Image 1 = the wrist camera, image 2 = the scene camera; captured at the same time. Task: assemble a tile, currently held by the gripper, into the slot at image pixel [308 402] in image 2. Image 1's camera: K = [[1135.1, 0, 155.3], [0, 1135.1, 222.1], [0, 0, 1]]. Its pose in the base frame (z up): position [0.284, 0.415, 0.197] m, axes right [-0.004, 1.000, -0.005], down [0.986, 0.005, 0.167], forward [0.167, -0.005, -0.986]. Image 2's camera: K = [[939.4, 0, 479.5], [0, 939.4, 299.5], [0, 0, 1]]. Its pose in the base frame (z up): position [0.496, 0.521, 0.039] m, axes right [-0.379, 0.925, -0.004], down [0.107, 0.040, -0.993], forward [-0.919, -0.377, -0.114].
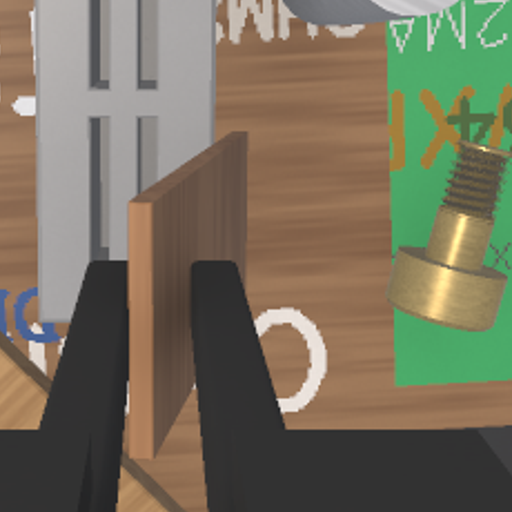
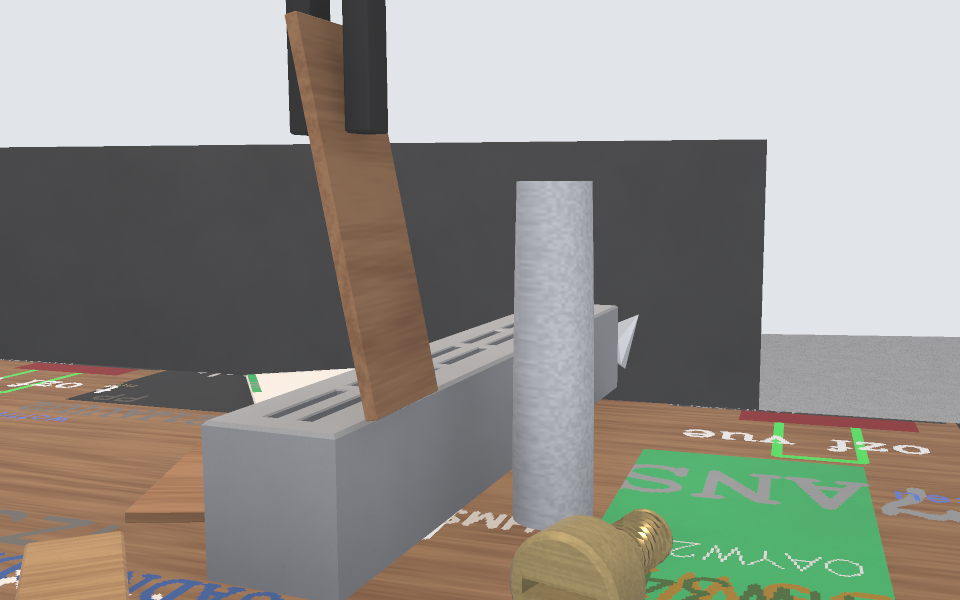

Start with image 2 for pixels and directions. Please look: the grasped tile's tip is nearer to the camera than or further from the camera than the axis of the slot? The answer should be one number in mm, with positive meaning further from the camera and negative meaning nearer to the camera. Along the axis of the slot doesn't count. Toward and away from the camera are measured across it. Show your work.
Tip at [404, 405], slot at [308, 402]
Gap along the axis ≈ 1.9 mm
Pushed straight in, it lands at [404, 413]
Its miss has a component of 14.5 px nearer to the camera
Scale that way ≈ 1.01 px/mm
Offset = 14.5 / 1.01 = 14.4 mm
So: -14.4
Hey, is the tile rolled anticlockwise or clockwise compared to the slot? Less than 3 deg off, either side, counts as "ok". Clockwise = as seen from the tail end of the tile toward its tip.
ok
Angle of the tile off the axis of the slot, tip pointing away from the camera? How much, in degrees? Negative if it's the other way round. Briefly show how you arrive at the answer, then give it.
If it were straight, the tile would be seen about 77° from end-on
It's seen about 82° from end-on
Its tail end leans 82 - 77 = 5° further from the camera, so its tip points nearer to the camera
So: -5
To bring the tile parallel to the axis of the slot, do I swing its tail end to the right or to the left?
Right
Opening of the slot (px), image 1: [100, 200]
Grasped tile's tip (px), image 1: [239, 212]
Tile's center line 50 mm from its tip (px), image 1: [191, 270]
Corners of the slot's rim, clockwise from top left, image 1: [90, 118], [108, 118], [109, 280], [91, 280]
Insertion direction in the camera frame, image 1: [0.01, -0.17, 0.99]
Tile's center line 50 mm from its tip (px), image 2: [359, 178]
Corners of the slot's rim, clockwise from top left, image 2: [263, 416], [336, 389], [348, 390], [277, 417]
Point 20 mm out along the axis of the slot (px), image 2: [306, 315]
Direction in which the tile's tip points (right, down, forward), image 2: [0.19, 0.98, 0.04]
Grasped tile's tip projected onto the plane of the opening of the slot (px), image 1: [238, 210]
